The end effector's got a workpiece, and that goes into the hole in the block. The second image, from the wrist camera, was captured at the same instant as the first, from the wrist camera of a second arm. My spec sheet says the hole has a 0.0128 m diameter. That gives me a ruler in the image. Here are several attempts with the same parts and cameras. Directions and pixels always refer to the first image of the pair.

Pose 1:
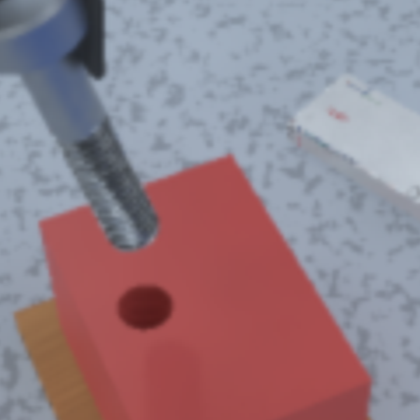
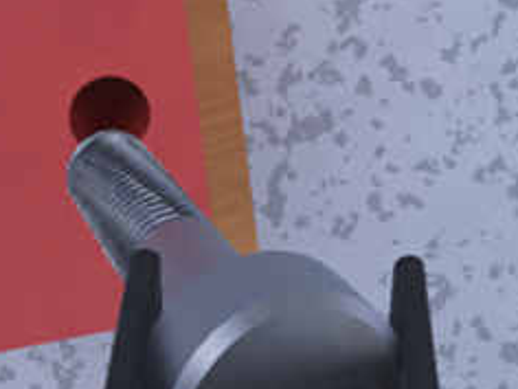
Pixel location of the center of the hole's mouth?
[145, 306]

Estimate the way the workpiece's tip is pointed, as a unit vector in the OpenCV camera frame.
[0.26, 0.63, 0.73]

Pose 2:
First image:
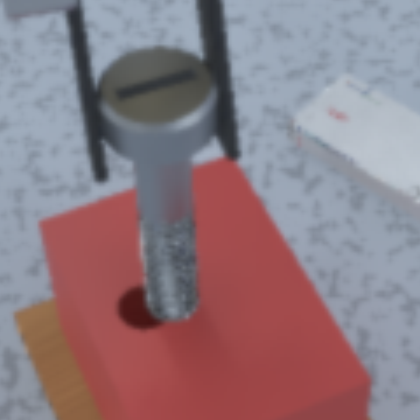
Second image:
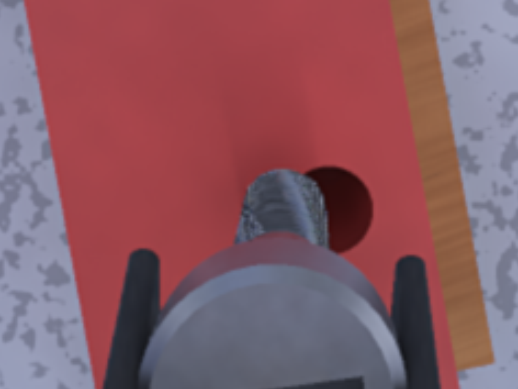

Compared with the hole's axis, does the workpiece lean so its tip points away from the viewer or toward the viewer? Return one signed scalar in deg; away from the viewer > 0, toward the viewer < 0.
1

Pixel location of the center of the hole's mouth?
[145, 306]

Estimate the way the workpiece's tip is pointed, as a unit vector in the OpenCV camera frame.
[0.02, 0.64, 0.77]

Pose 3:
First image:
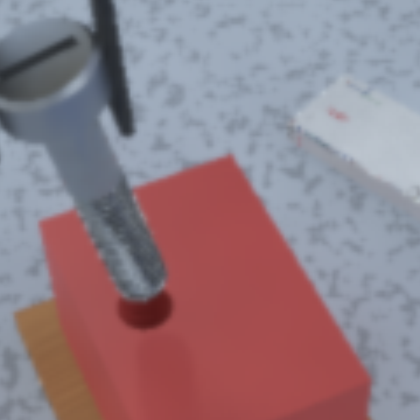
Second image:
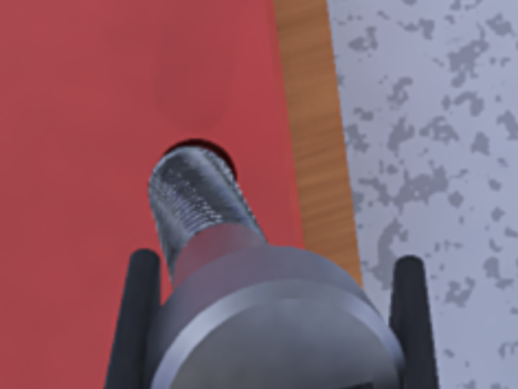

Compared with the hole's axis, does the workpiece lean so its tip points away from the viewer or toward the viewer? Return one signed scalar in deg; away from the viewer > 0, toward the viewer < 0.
1

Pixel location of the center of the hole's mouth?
[145, 306]

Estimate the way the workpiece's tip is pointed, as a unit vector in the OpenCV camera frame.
[0.22, 0.61, 0.76]

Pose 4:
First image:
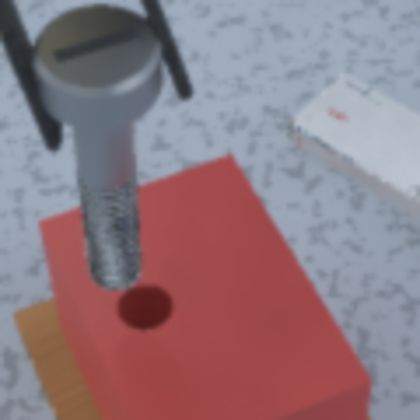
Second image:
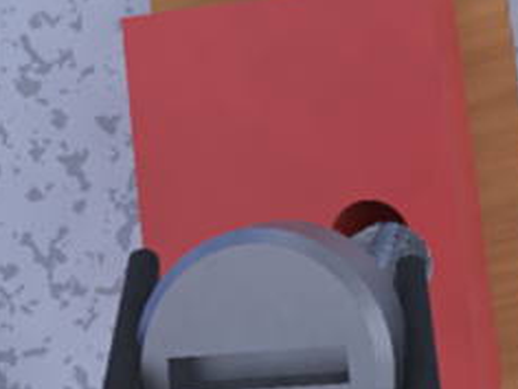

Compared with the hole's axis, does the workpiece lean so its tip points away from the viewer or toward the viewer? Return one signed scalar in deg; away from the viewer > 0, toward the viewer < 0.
4

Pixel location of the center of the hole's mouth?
[145, 306]

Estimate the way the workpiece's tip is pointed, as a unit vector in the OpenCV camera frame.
[-0.02, 0.61, 0.79]

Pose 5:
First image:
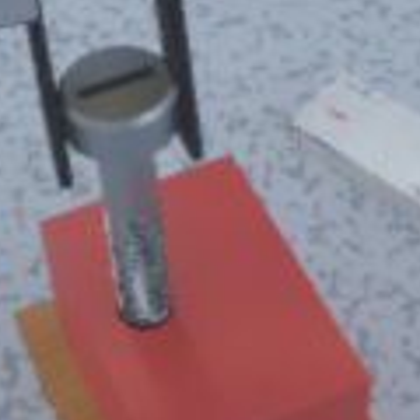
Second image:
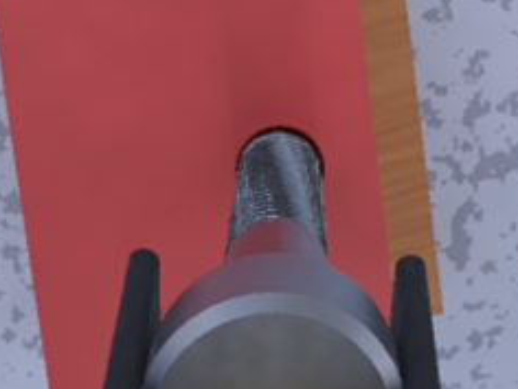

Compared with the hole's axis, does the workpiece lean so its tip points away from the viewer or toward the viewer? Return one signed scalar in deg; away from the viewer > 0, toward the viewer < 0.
0

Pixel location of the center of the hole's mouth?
[145, 306]

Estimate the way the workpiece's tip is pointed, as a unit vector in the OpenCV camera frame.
[0.03, 0.65, 0.76]

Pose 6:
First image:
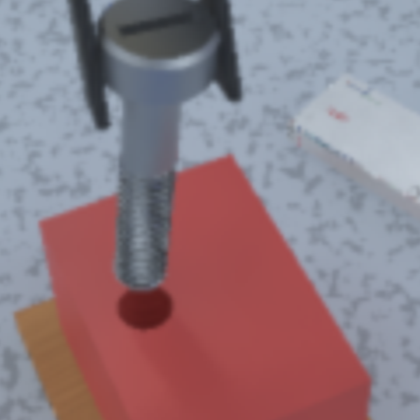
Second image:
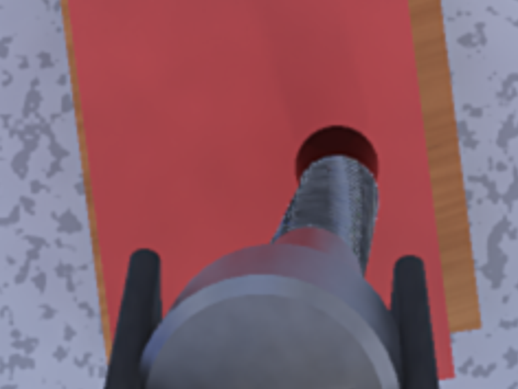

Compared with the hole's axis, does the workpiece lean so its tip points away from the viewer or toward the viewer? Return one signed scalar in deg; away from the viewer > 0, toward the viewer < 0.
-2

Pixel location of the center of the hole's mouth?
[145, 306]

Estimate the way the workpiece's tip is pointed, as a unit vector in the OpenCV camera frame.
[-0.09, 0.69, 0.72]
